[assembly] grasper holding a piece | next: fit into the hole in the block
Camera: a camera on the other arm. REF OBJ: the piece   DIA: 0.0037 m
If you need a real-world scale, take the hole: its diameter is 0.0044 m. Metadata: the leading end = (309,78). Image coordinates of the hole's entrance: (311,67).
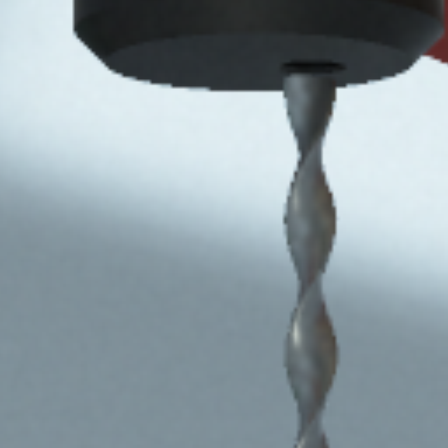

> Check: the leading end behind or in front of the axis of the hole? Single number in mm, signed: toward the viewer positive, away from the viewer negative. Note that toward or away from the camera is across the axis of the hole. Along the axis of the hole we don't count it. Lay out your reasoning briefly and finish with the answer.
Leading end at (309,78), hole at (311,67)
Gap along the axis ≈ 1.3 mm
Pushed straight in, it lands at (309,60)
Its miss has a component of 7.0 px toward the viewer
Scale that way ≈ 2.65 px/mm
Offset = 7.0 / 2.65 = 2.6 mm
So: +2.6
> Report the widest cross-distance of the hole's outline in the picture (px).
60
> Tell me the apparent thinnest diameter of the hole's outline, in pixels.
11
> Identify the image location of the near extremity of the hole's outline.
(311,61)
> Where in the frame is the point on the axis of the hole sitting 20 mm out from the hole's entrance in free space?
(312,345)
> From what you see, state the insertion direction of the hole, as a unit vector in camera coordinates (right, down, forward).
[0.00, -0.99, 0.12]
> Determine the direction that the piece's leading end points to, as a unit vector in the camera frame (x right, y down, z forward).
[0.00, -0.99, 0.12]
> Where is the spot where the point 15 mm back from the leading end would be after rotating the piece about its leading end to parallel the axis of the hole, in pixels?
(310,290)
